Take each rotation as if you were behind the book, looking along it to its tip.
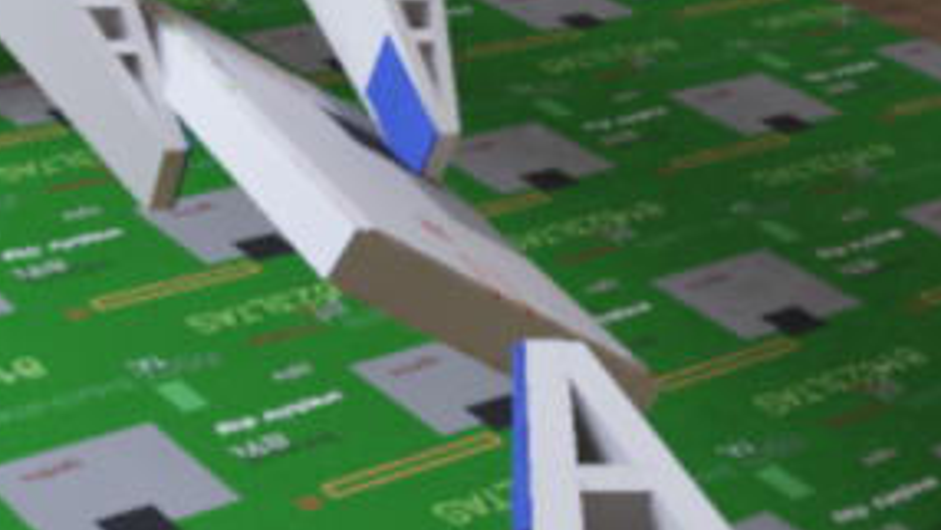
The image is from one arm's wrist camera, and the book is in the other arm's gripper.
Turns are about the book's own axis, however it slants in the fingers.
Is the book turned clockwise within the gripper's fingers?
No
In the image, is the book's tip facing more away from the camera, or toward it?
Toward
